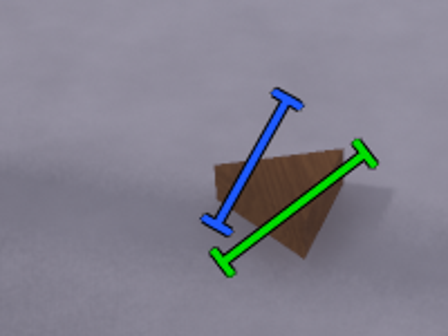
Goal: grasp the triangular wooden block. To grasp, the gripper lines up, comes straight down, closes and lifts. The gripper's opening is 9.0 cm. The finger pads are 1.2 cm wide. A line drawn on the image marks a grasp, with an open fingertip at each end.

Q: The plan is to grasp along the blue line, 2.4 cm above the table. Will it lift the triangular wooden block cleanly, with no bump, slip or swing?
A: No
